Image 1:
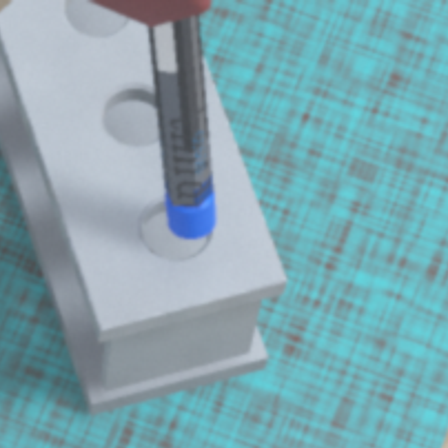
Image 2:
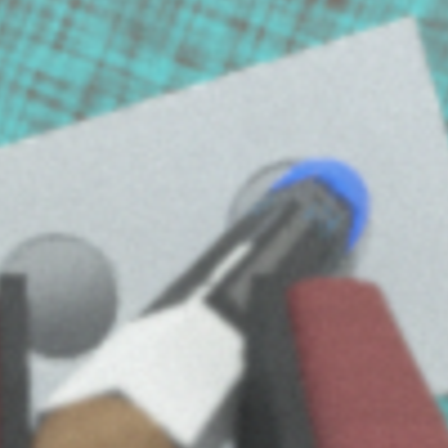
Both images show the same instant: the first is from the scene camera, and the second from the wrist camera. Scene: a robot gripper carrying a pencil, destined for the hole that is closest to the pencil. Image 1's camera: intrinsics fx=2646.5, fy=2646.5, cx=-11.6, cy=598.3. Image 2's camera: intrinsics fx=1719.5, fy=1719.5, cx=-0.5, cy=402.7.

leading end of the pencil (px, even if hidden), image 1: [192, 223]
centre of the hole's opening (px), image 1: [175, 227]
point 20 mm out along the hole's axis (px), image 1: [183, 178]
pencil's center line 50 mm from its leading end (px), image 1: [175, 49]
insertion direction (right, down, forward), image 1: [-0.01, 0.34, 0.94]
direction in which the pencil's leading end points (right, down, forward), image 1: [0.13, 0.52, 0.84]
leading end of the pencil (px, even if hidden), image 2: [322, 204]
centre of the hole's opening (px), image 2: [296, 230]
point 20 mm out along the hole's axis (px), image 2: [309, 238]
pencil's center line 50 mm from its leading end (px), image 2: [236, 309]
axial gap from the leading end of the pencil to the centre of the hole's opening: 5.7 mm
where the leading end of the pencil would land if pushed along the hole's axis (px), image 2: [318, 203]
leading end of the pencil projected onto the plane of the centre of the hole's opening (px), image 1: [190, 237]

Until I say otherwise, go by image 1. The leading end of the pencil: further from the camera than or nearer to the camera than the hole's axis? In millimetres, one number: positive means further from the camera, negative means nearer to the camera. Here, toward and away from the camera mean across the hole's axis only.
-1.8

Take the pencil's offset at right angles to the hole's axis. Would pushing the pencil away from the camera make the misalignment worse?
No

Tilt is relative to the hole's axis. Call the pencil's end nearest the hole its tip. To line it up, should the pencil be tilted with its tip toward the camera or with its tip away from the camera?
Tilt it 10° with its tip away from the camera.

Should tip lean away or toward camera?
away

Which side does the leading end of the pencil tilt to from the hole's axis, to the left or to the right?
right

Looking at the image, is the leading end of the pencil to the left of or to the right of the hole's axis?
right

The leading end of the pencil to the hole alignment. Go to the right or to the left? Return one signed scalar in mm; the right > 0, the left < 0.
-3.2

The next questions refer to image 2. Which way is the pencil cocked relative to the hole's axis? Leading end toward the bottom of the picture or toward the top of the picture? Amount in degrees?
up, 8°

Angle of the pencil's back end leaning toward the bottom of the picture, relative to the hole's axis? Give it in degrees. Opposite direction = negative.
8

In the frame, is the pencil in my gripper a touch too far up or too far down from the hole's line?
up

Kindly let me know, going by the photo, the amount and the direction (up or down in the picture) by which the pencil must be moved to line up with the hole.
Down, 2.9 mm
